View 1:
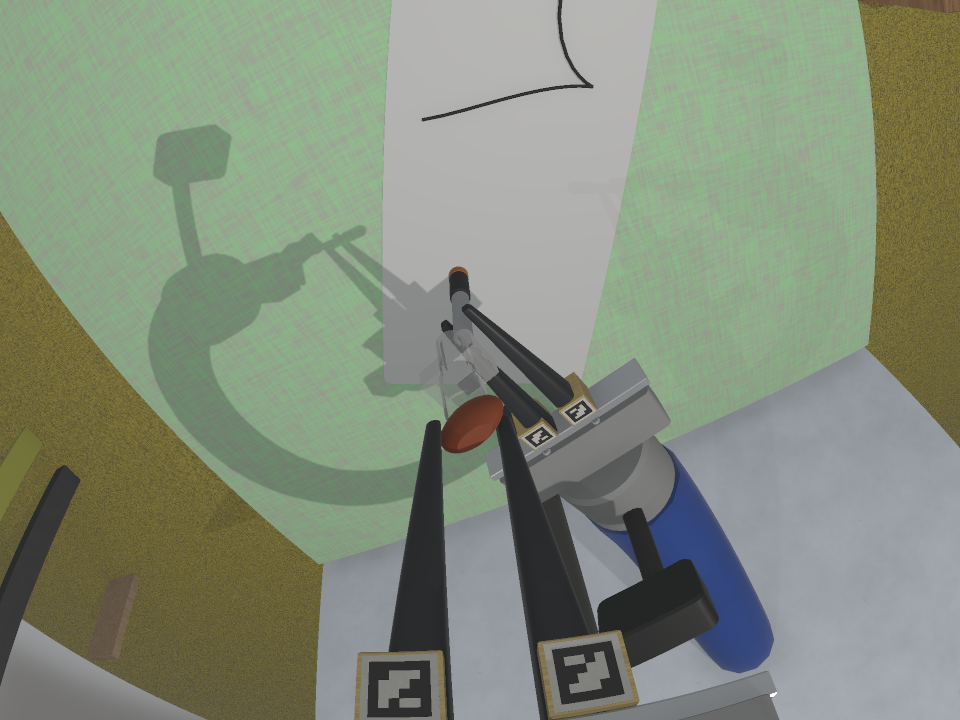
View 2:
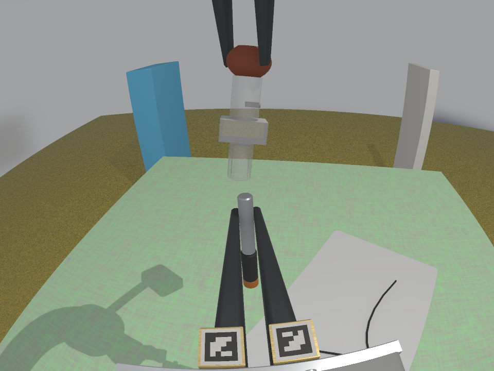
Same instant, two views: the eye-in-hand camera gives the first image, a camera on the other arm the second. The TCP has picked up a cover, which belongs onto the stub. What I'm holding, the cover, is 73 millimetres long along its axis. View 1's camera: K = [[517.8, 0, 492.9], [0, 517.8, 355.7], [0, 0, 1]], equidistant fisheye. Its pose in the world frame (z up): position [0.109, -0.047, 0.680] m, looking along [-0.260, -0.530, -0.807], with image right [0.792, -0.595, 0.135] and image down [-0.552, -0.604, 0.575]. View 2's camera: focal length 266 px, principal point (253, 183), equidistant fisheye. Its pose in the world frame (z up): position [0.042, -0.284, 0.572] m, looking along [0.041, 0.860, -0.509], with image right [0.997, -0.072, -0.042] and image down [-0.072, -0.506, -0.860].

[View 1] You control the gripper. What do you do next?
Swing the cover's tail end 5° left and 7° away from the camera, pivoting on its leading end. Shift the cover 5.5 mm right and 2.9 mm away from the camera. Then push it straight on.
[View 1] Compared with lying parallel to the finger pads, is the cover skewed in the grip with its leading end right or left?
left
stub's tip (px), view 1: (463, 338)
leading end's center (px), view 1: (451, 344)
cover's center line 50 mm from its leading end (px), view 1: (465, 401)
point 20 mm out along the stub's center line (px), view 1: (465, 362)
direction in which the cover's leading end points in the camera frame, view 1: [-0.17, -0.40, 0.90]
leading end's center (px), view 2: (238, 176)
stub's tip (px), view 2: (244, 195)
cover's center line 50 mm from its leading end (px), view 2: (246, 88)
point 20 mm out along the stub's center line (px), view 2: (242, 163)
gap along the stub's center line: 9.8 mm
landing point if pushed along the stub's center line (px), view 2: (240, 191)
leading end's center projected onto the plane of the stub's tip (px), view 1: (450, 333)
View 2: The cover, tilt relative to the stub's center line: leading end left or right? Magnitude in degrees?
left, 8°
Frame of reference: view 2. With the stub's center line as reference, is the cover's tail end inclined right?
yes
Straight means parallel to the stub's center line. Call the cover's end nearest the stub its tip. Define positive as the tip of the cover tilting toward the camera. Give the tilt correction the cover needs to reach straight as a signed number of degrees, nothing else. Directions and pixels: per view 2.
-3
